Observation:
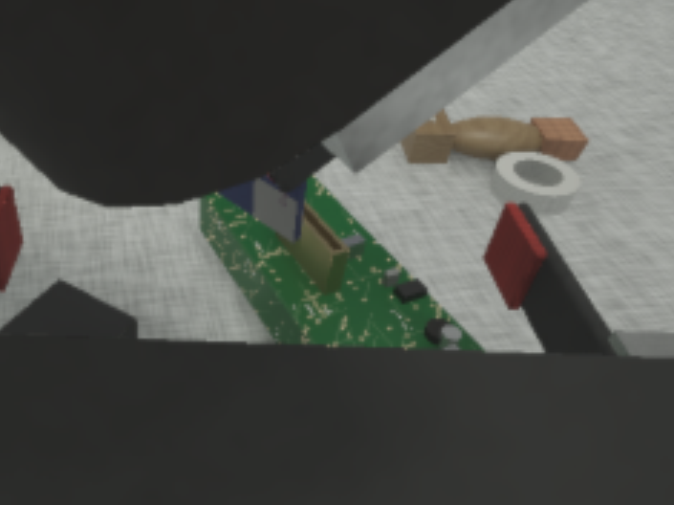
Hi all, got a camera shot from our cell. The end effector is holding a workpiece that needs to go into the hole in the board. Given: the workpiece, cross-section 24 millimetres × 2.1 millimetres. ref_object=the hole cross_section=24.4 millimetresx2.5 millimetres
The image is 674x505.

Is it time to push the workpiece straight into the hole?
Not yet. Swing the workpiece's top 2.0° to the right, pivoting on its leading end. Turn it 17.8° clockwise, as seen from its top. Shift the workpiece 14 mm to the right and 28 mm further from the camera. Then slide it straight in.
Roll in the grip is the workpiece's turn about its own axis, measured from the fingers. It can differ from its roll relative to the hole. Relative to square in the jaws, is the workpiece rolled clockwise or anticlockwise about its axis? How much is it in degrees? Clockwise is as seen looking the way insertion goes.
Anticlockwise, 17.8°
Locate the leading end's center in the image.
x=253, y=212
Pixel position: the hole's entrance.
x=313, y=220
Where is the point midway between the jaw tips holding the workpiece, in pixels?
x=272, y=122
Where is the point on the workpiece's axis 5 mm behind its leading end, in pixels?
x=254, y=193
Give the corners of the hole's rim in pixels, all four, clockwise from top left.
x=285, y=195, x=293, y=193, x=343, y=248, x=334, y=250
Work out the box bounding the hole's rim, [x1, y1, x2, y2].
[285, 193, 343, 250]
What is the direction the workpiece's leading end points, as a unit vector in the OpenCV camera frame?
[0.03, 0.72, 0.69]
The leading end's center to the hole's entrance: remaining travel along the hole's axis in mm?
21 mm
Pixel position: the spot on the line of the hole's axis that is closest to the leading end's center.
x=325, y=149
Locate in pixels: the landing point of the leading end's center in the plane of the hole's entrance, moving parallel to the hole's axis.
x=246, y=287
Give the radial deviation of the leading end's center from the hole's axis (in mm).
31 mm
